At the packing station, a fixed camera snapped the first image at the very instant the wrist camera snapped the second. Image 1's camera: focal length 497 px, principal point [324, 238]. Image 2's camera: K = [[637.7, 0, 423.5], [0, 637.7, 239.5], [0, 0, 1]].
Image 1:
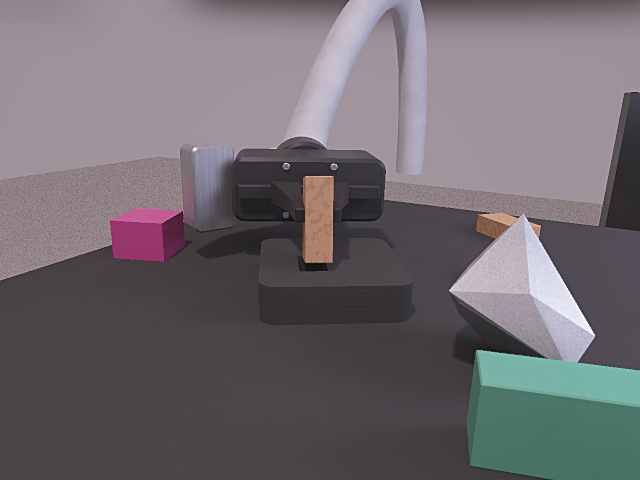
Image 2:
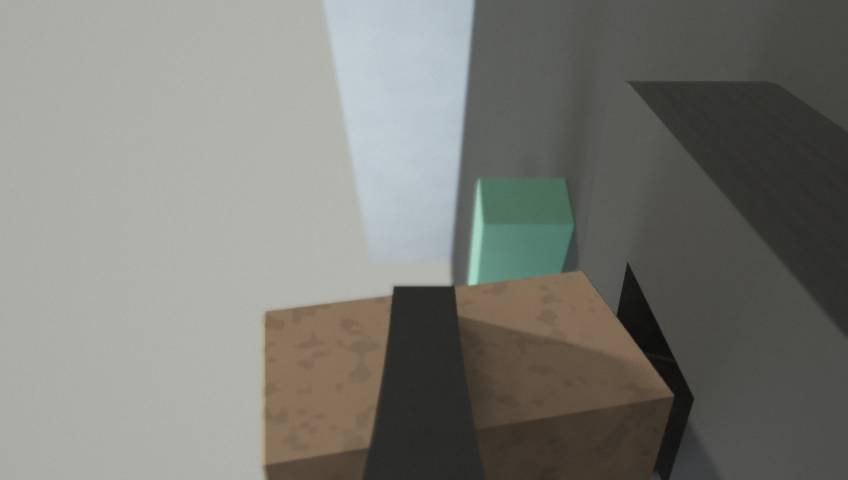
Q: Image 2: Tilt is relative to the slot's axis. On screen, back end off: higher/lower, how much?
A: Lower, 8°
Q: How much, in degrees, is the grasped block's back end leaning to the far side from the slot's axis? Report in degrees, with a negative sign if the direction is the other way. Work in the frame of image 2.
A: -9
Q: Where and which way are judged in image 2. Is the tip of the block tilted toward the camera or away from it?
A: away
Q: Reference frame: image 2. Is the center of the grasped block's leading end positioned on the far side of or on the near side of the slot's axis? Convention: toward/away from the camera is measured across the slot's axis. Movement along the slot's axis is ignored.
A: Far side
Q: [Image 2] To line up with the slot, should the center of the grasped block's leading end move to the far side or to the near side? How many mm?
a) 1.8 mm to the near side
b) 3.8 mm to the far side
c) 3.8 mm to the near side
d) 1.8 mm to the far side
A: c
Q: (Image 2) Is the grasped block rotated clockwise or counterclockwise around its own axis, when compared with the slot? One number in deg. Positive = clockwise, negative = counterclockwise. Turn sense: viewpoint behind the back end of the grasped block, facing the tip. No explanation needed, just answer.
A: 0
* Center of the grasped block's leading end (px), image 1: [316, 259]
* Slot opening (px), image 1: [312, 263]
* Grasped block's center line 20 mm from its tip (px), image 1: [317, 227]
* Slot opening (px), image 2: [644, 366]
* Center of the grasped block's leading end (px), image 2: [616, 366]
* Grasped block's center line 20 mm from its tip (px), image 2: [485, 387]
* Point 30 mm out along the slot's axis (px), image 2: [432, 366]
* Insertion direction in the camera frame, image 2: [1.00, 0.00, 0.00]
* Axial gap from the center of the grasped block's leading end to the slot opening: 2.9 mm
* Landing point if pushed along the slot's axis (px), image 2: [635, 366]
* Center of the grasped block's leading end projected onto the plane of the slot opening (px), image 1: [316, 264]
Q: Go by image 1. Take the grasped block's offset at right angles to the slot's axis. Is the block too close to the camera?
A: Yes.
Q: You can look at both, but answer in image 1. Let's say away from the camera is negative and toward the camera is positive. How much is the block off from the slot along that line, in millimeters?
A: +2.5 mm
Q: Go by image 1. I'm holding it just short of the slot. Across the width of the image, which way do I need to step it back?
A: To the left.
